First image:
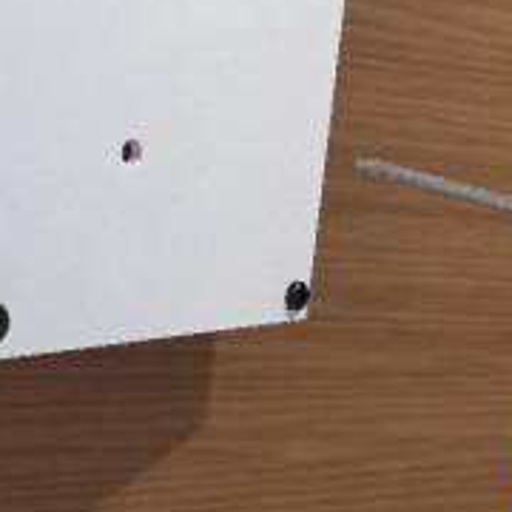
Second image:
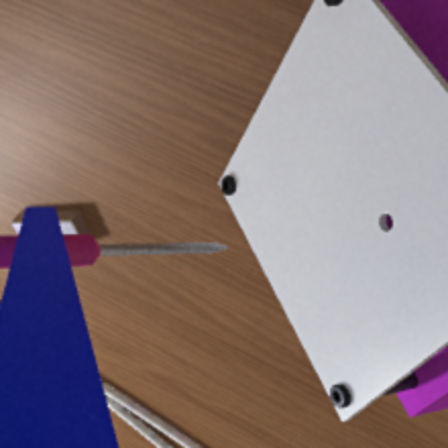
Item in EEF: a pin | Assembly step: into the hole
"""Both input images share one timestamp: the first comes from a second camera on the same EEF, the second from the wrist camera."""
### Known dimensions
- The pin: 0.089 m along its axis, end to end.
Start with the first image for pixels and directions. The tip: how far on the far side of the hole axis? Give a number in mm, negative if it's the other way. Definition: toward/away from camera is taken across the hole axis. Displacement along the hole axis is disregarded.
2
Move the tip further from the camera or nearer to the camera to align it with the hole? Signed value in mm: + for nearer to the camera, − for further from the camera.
2
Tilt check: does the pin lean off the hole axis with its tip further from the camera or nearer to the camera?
nearer
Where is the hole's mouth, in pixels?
[132, 152]
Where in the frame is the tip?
[353, 162]
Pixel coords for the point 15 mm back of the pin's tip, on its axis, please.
[441, 186]
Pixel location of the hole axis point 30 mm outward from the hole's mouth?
[290, 175]
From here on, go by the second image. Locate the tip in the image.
[228, 247]
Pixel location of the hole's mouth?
[385, 222]
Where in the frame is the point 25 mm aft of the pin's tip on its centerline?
[127, 249]
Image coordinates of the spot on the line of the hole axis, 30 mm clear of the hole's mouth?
[274, 239]
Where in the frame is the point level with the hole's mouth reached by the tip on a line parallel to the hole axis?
[373, 224]
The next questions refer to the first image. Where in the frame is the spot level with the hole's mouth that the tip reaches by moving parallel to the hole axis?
[143, 133]
